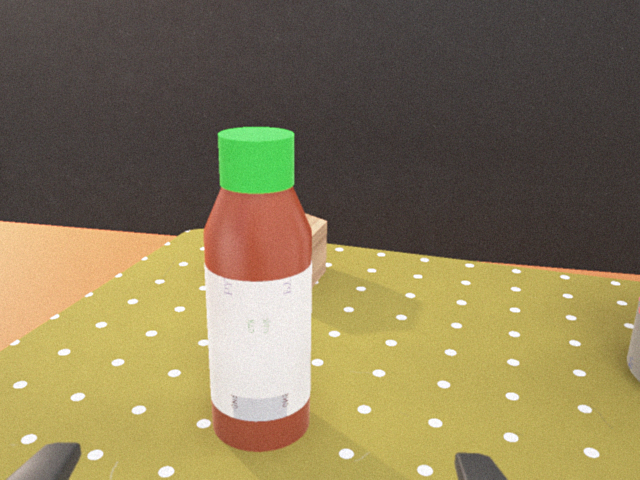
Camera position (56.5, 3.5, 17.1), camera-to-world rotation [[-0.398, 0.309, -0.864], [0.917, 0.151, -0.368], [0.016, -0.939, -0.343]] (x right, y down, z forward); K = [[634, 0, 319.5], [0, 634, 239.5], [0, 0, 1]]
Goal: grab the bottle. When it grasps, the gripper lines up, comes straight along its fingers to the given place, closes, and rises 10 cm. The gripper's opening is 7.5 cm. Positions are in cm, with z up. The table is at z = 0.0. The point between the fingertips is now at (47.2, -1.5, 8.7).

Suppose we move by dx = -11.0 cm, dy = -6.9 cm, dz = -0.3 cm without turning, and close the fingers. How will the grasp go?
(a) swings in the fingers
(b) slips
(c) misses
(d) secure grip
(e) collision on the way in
d

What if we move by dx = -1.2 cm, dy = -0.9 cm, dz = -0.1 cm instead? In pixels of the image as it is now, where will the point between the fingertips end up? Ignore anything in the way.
(256, 415)
